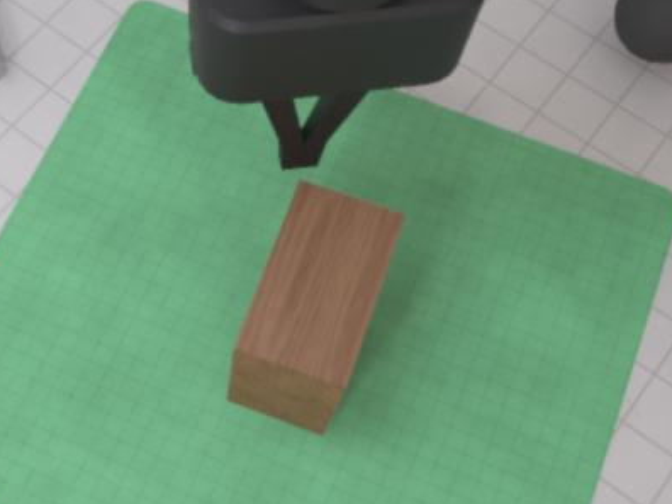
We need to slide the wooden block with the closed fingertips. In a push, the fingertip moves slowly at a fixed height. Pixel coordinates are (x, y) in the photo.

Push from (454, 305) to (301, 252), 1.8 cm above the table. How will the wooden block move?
It slides, and turns counterclockwise by about 55° (seen from above).
